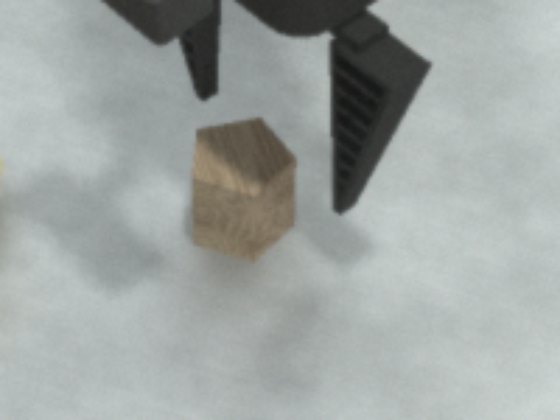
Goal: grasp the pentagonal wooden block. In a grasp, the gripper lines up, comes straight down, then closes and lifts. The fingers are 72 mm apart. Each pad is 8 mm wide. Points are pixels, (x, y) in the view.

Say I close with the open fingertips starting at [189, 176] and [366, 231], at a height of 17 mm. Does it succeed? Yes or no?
Yes
